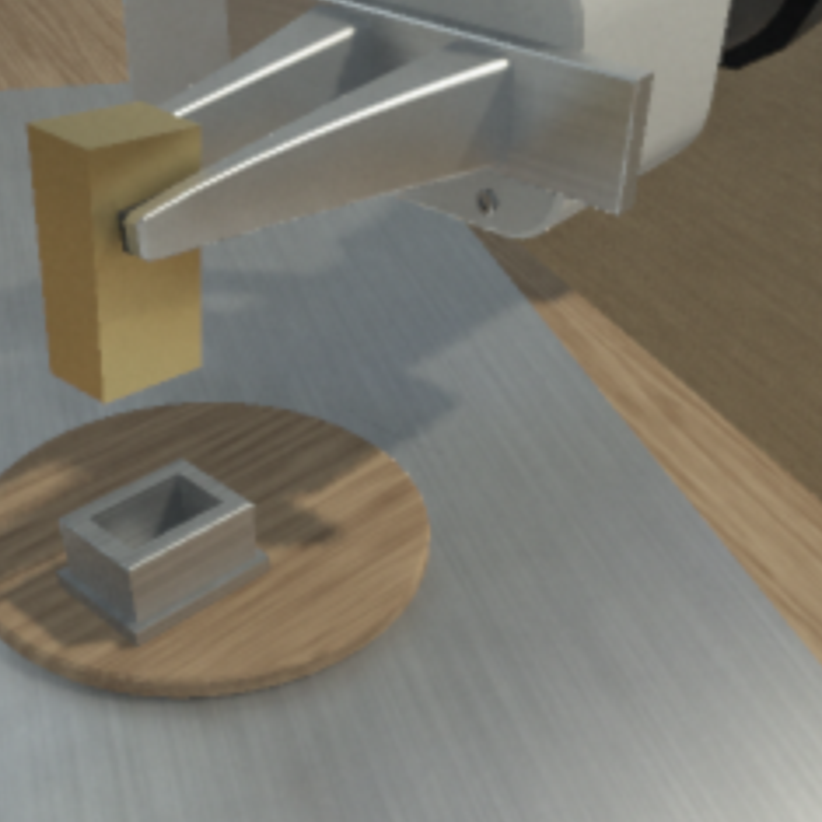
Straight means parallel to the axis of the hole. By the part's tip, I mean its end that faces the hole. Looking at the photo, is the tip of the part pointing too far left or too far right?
It's pointing too far left.
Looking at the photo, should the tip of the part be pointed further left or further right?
It should be pointed further right.
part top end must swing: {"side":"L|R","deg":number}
{"side":"L","deg":5}
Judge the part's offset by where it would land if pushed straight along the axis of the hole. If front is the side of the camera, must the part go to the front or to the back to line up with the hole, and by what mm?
To the back, 4 mm.
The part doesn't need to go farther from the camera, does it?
Yes, it does.
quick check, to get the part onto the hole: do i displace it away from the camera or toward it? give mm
away from the camera, 4 mm
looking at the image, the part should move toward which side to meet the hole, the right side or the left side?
the right side
